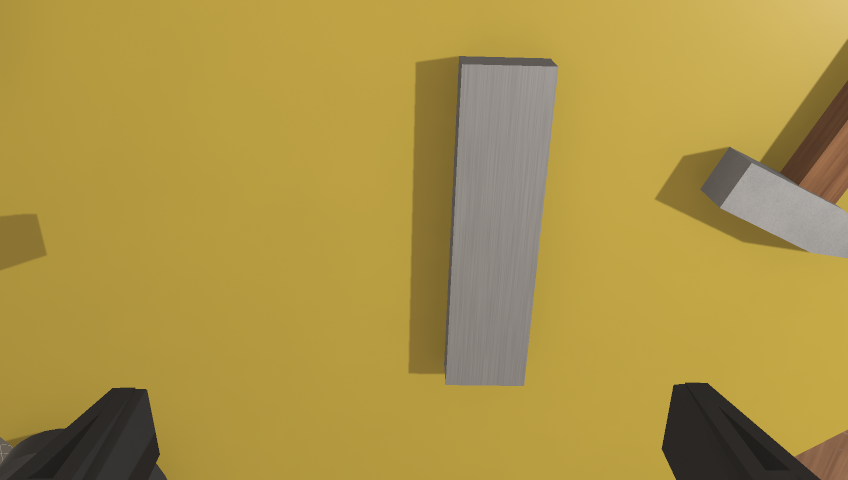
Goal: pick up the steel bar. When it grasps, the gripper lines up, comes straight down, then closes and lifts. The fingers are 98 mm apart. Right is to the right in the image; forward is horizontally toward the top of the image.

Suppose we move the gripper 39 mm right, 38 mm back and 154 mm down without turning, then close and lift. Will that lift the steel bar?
No.

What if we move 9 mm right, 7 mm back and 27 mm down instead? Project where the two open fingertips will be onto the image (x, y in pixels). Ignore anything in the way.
(239, 369) and (664, 365)

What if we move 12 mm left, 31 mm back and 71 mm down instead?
(210, 351) and (536, 348)

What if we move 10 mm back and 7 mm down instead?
(172, 436) and (645, 432)
